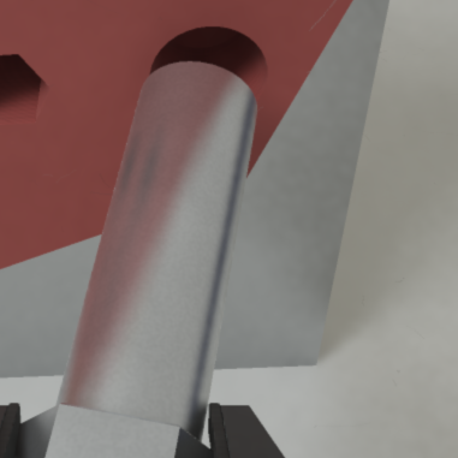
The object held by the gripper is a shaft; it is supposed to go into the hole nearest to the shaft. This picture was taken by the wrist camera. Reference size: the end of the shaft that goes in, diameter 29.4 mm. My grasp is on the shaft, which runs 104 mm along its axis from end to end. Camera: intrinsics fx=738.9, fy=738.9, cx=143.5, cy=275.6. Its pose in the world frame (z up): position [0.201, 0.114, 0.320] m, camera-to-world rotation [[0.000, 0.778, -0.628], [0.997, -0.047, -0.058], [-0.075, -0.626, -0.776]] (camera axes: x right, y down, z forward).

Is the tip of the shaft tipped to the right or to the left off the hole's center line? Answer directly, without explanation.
right
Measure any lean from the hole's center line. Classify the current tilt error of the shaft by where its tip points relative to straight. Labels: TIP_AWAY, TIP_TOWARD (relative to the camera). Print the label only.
TIP_TOWARD
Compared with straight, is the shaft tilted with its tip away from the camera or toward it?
It's tilted with its tip toward the camera.
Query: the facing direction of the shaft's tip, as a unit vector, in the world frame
[-0.96, 0.21, 0.16]
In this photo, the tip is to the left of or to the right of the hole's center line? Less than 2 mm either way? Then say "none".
left
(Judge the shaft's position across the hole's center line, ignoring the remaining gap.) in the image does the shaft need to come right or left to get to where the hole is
right
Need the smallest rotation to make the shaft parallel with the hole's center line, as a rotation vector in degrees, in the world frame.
[0, -9, 12]
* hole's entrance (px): (208, 78)
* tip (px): (198, 105)
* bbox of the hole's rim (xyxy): [149, 26, 267, 124]
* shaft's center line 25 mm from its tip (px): (180, 186)
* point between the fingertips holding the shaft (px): (114, 416)
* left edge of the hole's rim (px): (149, 85)
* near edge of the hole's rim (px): (204, 26)
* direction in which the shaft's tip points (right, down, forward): [0.20, -0.86, 0.47]
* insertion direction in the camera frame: [0.00, -0.78, 0.63]
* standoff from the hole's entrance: 11 mm
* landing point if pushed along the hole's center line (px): (196, 78)
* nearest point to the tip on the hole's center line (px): (210, 105)
